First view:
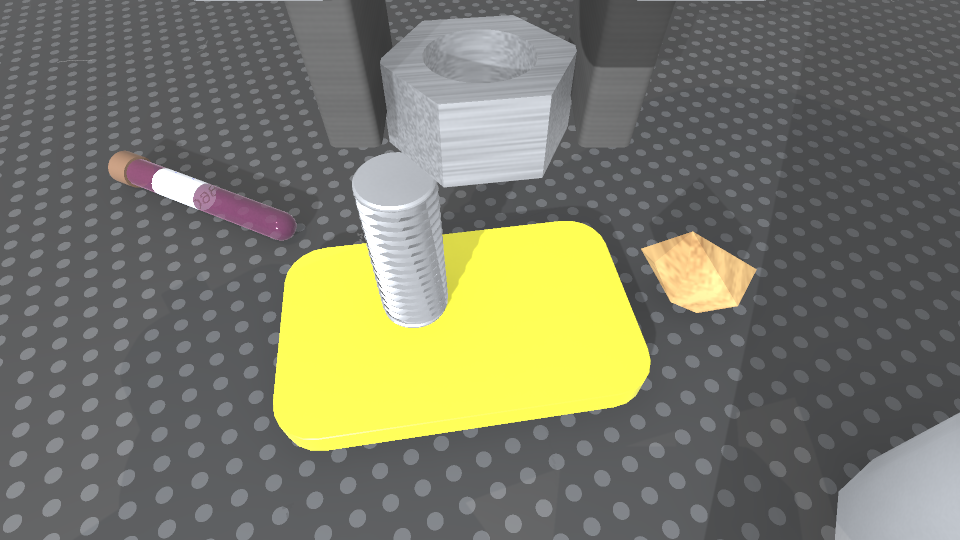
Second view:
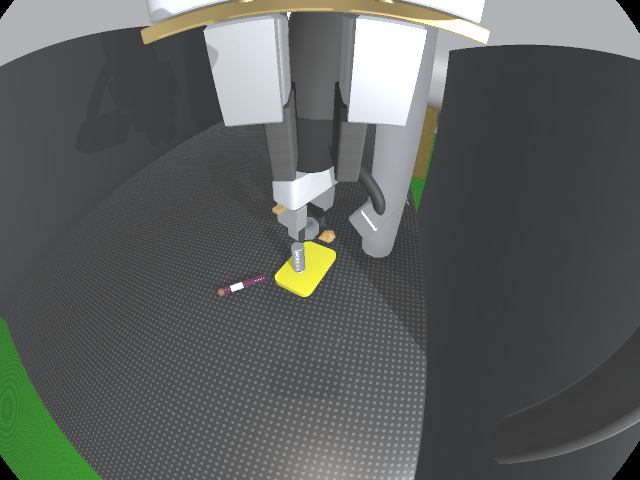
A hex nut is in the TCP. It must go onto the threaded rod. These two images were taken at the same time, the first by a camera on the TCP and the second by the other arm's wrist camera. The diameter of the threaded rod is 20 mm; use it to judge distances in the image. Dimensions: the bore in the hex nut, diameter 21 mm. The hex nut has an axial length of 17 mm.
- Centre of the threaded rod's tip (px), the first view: x=394, y=178
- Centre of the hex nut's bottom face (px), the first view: x=480, y=135
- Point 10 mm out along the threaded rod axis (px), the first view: x=387, y=142
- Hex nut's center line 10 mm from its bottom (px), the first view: x=480, y=90
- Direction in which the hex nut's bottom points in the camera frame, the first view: [0.00, 0.67, 0.74]
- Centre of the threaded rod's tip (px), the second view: x=297, y=246
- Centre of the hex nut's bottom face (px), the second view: x=306, y=232
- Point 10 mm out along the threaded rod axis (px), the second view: x=297, y=241
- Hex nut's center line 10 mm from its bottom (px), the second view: x=306, y=227
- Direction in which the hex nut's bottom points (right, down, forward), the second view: [0.06, 0.77, 0.63]
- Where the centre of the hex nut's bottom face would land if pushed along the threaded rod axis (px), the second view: x=306, y=239
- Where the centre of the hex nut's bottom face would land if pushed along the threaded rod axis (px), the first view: x=480, y=181
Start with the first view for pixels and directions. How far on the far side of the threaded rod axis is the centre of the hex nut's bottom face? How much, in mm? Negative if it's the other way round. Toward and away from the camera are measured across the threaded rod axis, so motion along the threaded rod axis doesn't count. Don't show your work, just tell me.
-3.4
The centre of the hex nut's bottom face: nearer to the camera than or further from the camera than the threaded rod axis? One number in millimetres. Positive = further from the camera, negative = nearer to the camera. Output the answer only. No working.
-3.4
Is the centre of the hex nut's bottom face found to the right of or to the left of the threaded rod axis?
Right
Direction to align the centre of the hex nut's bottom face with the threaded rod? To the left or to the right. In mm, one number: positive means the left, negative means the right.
19.3
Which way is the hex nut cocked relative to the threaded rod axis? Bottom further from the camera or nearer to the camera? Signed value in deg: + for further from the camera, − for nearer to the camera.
-4.1
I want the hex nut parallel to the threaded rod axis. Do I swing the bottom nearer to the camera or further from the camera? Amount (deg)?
4.1° further
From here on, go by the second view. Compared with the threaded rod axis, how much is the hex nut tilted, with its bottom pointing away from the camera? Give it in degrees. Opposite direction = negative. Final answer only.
-2.8
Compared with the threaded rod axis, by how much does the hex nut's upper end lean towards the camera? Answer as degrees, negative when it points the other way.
-2.8
